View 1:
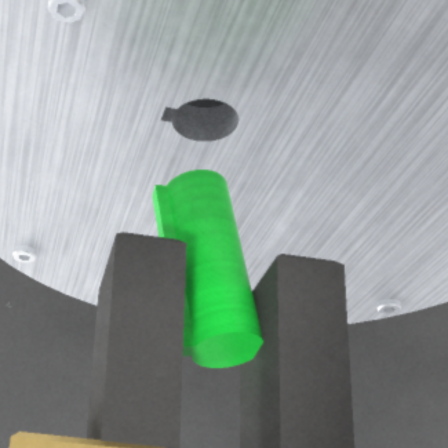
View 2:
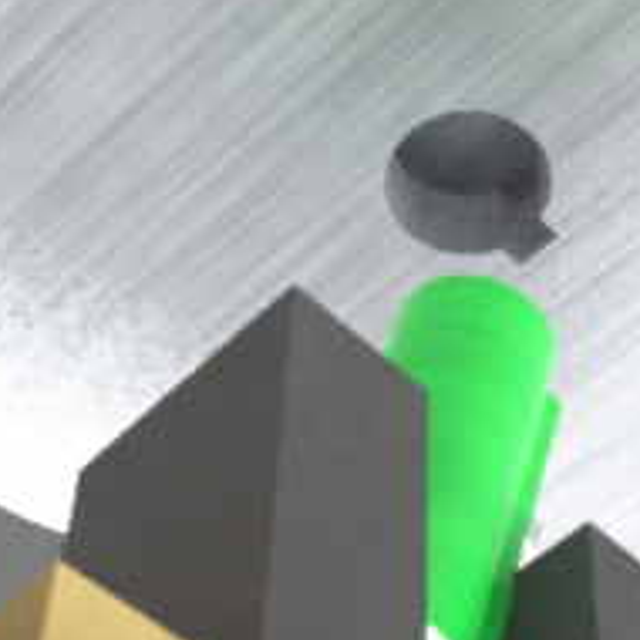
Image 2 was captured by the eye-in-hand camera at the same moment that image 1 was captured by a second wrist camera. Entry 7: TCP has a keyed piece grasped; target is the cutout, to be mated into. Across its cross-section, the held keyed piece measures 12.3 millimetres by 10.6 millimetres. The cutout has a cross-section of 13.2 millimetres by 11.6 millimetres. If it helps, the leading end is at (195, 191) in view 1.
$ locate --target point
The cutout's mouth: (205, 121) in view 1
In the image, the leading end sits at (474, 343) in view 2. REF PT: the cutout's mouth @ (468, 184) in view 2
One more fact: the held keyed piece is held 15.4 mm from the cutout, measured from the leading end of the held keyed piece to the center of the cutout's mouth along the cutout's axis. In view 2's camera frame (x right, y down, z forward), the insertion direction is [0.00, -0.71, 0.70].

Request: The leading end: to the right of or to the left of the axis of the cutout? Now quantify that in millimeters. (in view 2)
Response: Right, 0.3 mm

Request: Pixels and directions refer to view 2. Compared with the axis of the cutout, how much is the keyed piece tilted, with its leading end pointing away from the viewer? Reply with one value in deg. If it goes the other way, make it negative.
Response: 1

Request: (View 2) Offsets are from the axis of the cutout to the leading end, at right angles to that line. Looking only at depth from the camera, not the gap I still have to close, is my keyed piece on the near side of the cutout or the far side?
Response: It's on the far side.
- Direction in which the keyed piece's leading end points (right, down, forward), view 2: [0.21, -0.69, 0.69]
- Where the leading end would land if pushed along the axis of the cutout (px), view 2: (472, 209)

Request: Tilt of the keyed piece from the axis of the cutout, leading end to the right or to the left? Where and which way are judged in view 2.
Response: Right

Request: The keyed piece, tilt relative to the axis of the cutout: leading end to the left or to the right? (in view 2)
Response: Right
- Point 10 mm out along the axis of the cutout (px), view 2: (469, 269)
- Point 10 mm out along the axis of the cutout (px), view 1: (204, 169)

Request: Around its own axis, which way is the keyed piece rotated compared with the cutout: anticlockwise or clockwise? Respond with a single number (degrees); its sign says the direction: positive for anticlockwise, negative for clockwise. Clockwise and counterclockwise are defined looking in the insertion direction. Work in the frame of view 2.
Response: 2
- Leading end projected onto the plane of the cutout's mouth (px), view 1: (197, 115)
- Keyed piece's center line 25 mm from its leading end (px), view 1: (221, 321)

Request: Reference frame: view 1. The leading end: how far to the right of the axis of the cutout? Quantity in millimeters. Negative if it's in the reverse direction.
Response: -1.3

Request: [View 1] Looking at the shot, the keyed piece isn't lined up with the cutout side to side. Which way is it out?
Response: Left

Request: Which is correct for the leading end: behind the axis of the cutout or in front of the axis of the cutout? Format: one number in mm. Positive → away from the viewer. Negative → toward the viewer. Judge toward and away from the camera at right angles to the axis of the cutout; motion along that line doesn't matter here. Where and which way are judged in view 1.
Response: -1.5

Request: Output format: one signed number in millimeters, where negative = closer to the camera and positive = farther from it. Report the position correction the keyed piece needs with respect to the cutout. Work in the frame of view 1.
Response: 1.5
